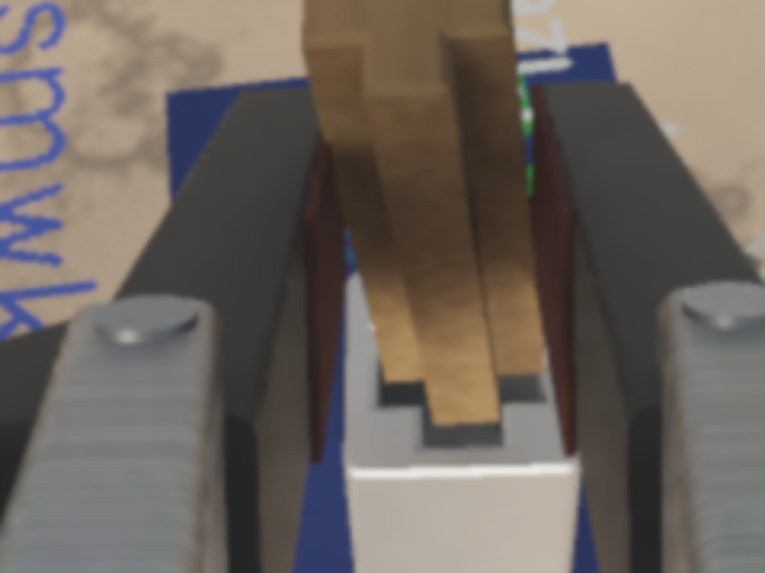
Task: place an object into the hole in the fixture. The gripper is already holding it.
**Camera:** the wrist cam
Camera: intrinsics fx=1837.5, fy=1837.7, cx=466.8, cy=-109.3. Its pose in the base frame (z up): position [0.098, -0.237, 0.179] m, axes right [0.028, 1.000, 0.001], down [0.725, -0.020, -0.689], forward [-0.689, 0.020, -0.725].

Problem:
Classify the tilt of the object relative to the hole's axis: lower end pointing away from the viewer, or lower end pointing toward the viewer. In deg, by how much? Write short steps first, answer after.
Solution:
If it were straight, the object would be seen about 30° from end-on
It's seen about 25° from end-on
Its upper end leans 30 - 25 = 5° toward the viewer, so its lower end points away from the viewer
Final answer: away, 5°

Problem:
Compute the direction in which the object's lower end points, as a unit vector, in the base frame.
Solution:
[-0.08, 0.08, -0.99]

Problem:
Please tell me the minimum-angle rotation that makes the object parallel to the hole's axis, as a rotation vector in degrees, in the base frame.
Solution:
[-4, -4, 0]

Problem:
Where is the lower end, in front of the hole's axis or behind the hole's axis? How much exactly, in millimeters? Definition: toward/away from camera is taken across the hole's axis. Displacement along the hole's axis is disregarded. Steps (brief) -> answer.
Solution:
Lower end at (465, 350), hole at (460, 364)
Gap along the axis ≈ 8.2 mm
Pushed straight in, it lands at (465, 398)
Its miss has a component of 33.4 px toward the viewer
Scale that way ≈ 10.45 px/mm
Offset = 33.4 / 10.45 = 3.2 mm
Final answer: in front, 3.2 mm

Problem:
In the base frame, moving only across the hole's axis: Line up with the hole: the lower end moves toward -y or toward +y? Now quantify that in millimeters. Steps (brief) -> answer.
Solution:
Move to the right ≈ -0.4 mm, along [0.02, 1.00, 0.00]
Move away from the viewer ≈ 3.2 mm, along [-1.00, 0.02, 0.00]
y: -0.4 × 1.0 + 3.2 × 0.02 = -0.3 mm
Final answer: -y, 0.3 mm

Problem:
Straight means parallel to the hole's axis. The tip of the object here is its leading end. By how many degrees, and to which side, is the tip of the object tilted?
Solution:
4° to the right

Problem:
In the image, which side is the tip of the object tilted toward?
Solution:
Right

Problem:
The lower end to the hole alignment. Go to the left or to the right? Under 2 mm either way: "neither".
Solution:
neither

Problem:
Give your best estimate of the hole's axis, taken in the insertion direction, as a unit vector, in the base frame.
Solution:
[0.00, 0.00, -1.00]

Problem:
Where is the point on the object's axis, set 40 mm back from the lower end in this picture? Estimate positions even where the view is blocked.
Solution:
(420, 88)

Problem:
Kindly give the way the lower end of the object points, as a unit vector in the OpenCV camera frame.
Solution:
[0.07, 0.63, 0.78]
